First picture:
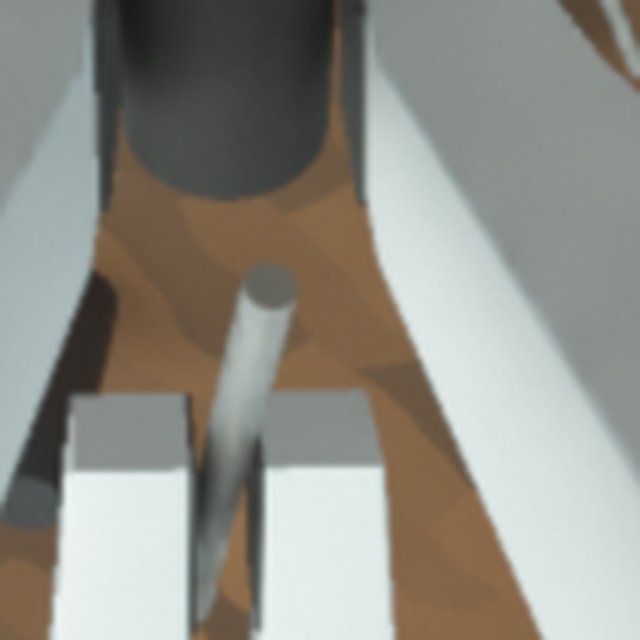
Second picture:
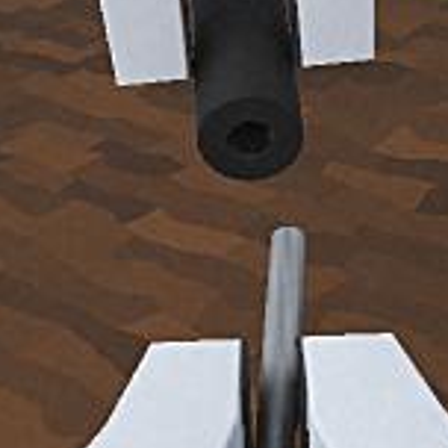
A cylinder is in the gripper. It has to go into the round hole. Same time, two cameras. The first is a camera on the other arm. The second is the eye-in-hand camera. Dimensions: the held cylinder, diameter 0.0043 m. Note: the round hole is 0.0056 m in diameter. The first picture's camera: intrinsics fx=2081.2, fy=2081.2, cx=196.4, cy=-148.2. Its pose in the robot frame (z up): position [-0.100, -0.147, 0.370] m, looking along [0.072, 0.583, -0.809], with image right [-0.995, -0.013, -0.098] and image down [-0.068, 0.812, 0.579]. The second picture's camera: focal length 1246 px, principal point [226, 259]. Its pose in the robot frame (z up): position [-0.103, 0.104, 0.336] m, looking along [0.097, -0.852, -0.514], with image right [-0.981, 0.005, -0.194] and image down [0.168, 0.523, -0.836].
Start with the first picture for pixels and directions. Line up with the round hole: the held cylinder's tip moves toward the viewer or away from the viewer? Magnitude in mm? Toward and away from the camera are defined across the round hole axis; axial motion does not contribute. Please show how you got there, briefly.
The first picture: leading end at [270, 286], round hole at [226, 118]
The second picture: leading end at [288, 239], round hole at [250, 139]
Let g be the gap along the axis, d the offset away from the first picture's camera, and s the offset to the right in the first picture
s ≈ 3.5 mm
In the first picture it looks 12.8 mm out along the axis: 0.61 g - 0.79 d + 0.02 s = 12.8
In the second picture it looks 12.5 mm out along the axis: 0.58 g + 0.81 d - 0.04 s = 12.5
Solving: g = 21.3 mm, d = 0.3 mm
Answer: 0.3 mm toward

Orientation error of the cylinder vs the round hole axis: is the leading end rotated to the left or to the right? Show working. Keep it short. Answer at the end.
Leading end at [270, 286]
30 mm back along its center line: [222, 473]
If it were straight, that would be at [262, 476]
The difference has a component of 40.5 px to the left
At about 11.41 px/mm, that's 40.5 / 11.41 = 3.5 mm
Its tail end leans asin(3.5 / 30) = 7° that way, so its leading end points to the right
Answer: Right

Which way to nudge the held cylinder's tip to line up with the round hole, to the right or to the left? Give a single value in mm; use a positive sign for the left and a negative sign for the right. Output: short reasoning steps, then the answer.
Leading end at [270, 286], round hole at [226, 118]
Gap along the axis ≈ 21.3 mm
Pushed straight in, it lands at [276, 118]
Its miss has a component of 50.4 px to the right
Scale that way ≈ 14.27 px/mm
Offset = 50.4 / 14.27 = 3.5 mm
Answer: 3.5

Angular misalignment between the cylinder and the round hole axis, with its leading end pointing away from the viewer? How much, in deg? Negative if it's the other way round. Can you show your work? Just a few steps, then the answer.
Leading end at [270, 286]
30 mm back along its center line: [222, 473]
If it were straight, that would be at [262, 476]
The difference has a component of 0.2 px toward the viewer
At about 10.51 px/mm, that's 0.2 / 10.51 = 0.0 mm
Its tail end leans asin(0.0 / 30) = 0° that way
Answer: 0
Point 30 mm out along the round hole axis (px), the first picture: [223, 347]
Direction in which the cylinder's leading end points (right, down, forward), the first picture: [0.11, -0.70, -0.71]
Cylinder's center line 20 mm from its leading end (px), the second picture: [280, 359]
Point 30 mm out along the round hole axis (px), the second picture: [264, 290]
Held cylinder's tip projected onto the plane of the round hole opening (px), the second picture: [276, 137]
